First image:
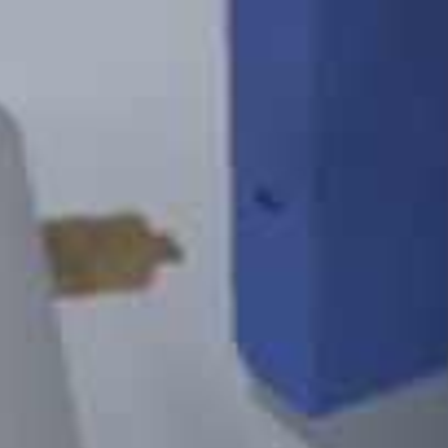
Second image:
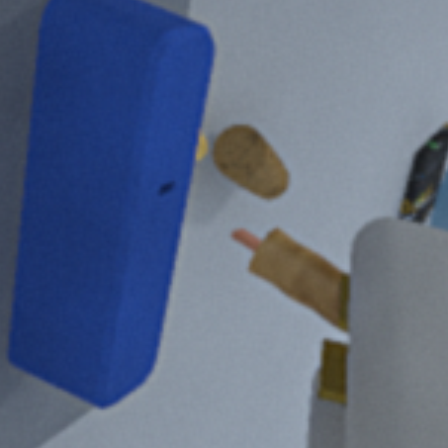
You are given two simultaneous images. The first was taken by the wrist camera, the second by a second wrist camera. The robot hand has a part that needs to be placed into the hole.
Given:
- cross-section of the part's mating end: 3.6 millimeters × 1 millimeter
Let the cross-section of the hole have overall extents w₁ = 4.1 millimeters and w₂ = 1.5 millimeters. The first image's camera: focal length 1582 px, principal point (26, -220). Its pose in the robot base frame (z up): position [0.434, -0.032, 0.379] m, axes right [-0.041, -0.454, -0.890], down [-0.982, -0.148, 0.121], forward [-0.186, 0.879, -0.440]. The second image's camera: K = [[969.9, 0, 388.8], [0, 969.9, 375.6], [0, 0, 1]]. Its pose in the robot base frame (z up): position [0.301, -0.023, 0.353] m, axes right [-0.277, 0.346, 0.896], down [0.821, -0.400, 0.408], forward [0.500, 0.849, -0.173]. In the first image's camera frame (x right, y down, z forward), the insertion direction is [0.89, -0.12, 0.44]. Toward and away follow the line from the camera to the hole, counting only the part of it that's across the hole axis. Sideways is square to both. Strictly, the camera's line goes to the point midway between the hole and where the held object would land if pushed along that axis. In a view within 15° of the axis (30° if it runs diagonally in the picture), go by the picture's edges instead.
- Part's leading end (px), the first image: (175, 247)
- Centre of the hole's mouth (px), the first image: (267, 200)
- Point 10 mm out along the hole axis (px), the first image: (187, 223)
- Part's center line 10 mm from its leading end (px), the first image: (88, 255)
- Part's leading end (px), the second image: (236, 232)
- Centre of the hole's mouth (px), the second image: (166, 188)
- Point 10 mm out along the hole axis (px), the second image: (225, 214)
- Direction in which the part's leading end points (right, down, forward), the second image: [-0.84, -0.54, 0.07]
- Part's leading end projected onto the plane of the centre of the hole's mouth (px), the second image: (152, 195)
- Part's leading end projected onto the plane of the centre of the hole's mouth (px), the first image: (289, 213)
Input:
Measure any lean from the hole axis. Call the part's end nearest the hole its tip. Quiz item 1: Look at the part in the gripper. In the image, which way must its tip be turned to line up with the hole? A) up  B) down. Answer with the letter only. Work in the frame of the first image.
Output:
A
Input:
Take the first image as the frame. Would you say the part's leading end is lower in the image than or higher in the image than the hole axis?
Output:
Lower
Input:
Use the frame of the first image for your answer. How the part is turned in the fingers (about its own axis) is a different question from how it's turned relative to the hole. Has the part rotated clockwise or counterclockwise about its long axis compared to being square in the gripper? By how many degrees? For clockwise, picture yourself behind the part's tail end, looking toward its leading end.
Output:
Hard to tell from this view: somewhere between 41° clockwise and 7° clockwise. I'd look again from closer, or from another side.
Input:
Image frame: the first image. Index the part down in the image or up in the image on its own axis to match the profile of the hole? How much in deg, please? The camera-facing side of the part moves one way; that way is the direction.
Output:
Hard to tell from this view: somewhere between 19° up and 15° down. I'd look again from closer, or from another side.
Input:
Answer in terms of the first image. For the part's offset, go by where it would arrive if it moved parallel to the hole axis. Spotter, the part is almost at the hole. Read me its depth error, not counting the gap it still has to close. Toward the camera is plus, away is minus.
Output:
+3.4 mm
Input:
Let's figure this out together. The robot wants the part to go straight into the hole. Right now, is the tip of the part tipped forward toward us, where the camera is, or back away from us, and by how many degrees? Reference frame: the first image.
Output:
Back away from us, 5 degrees.
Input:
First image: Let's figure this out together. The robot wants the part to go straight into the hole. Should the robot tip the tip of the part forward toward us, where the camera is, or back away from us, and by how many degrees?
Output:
Forward toward us, 5 degrees.
